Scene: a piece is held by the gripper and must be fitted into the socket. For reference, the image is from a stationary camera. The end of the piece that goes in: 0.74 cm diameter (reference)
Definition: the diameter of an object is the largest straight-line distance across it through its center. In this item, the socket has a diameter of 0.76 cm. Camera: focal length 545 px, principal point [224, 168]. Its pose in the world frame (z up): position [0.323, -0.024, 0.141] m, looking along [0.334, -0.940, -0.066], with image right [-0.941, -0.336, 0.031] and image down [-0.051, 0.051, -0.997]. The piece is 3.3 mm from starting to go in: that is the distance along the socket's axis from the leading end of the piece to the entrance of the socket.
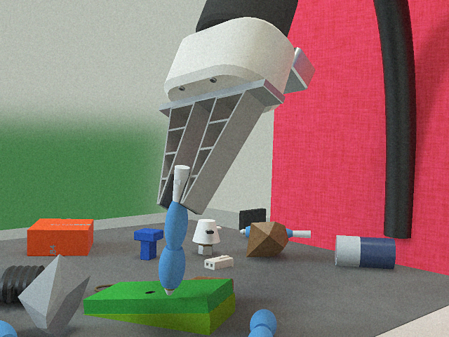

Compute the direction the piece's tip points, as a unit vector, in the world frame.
[0.15, -0.15, -0.98]
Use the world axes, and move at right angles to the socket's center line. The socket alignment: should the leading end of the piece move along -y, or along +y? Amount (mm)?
-y, 19.6 mm
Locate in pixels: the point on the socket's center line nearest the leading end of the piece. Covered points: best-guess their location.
[149, 287]
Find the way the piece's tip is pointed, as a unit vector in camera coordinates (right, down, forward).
[-0.12, 0.96, 0.26]
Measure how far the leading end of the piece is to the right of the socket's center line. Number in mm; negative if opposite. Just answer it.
+13.4
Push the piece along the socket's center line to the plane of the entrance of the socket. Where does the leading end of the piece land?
[169, 298]
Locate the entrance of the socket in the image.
[150, 292]
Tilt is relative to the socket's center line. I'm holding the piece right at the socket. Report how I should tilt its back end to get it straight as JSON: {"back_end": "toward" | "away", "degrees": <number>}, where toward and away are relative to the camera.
{"back_end": "away", "degrees": 15.9}
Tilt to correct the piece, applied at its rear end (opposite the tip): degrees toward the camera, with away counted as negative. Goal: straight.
-15.9°
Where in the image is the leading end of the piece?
[169, 294]
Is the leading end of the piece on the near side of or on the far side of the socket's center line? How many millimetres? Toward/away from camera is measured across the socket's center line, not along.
Unclear from this view: probably between 38.0 mm to the near side and 23.0 mm to the near side. I'd look again from closer, or from another side.
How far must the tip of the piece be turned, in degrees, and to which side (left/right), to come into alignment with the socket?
10.7 degrees, right
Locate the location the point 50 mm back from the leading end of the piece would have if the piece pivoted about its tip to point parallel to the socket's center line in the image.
[161, 224]
